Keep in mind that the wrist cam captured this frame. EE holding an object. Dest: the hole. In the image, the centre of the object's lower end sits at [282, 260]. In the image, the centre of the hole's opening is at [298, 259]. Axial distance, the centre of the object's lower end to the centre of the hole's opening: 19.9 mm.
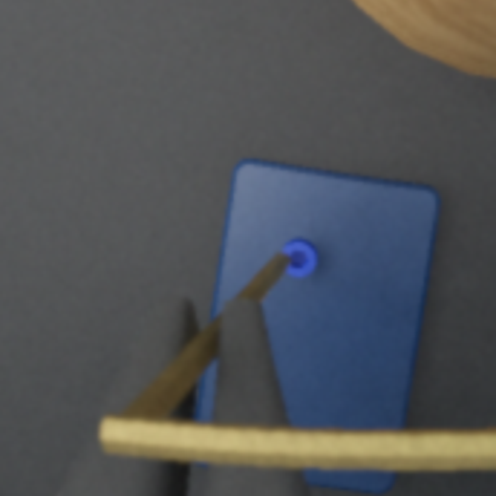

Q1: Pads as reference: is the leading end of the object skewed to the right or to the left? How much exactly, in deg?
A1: 4 deg right

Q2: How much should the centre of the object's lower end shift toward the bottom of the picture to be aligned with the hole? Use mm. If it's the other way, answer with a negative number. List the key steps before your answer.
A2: Leading end at [282, 260], hole at [298, 259]
Gap along the axis ≈ 19.9 mm
Pushed straight in, it lands at [290, 240]
Its miss has a component of 18.9 px toward the top of the picture
Scale that way ≈ 5.94 px/mm
Offset = 18.9 / 5.94 = 3.2 mm
Answer: +3.2

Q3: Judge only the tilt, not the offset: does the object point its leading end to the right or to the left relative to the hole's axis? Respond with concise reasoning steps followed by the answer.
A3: Leading end at [282, 260]
50 mm back along its center line: [216, 336]
If it were straight, that would be at [247, 342]
The difference has a component of 31.5 px to the left
At about 9.94 px/mm, that's 31.5 / 9.94 = 3.2 mm
Its rear end leans asin(3.2 / 50) = 4° that way, so its leading end points to the right
Answer: right

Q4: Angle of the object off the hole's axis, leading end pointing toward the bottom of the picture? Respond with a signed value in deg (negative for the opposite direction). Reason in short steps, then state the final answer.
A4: Leading end at [282, 260]
50 mm back along its center line: [216, 336]
If it were straight, that would be at [247, 342]
The difference has a component of 4.4 px toward the top of the picture
At about 9.24 px/mm, that's 4.4 / 9.24 = 0.5 mm
Its rear end leans asin(0.5 / 50) = 1° that way, so its leading end points toward the bottom of the picture
Answer: +1

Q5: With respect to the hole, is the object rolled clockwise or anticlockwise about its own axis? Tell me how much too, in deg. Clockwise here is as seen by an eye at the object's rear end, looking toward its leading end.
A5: Can't tell exactly from this view: somewhere between 17 deg clockwise and 22 deg anticlockwise. I'd look again from closer, or from another side.

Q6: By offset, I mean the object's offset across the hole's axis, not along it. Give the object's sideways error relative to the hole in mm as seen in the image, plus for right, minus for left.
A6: -1.2 mm

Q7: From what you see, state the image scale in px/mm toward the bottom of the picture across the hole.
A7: 5.9

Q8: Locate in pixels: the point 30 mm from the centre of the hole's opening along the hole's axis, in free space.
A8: [286, 295]

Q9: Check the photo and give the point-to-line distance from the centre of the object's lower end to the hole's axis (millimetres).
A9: 3.4
